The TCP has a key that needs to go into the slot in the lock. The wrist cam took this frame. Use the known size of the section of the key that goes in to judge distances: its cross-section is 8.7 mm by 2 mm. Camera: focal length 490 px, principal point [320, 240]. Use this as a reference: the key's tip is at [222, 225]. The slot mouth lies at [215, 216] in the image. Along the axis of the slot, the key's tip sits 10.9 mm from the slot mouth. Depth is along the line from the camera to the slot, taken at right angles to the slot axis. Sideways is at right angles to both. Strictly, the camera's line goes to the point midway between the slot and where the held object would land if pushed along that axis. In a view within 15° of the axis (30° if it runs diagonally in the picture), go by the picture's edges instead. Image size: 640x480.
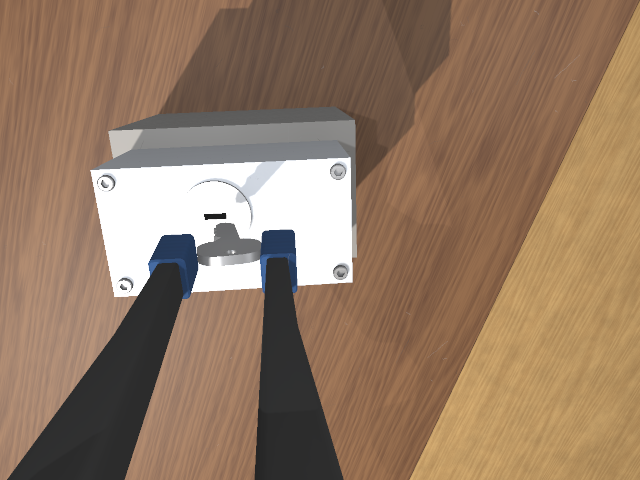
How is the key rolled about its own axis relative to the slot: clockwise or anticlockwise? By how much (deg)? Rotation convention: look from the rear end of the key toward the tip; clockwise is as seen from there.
Clockwise, 1°
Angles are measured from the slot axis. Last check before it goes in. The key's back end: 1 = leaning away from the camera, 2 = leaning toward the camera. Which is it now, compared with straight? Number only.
2
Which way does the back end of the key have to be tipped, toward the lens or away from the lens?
Away from the lens
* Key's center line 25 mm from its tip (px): [226, 239]
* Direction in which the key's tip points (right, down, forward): [-0.24, -0.23, 0.94]
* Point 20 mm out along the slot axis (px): [208, 231]
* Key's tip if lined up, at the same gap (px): [211, 224]
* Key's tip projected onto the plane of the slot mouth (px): [225, 217]
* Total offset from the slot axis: 4 mm
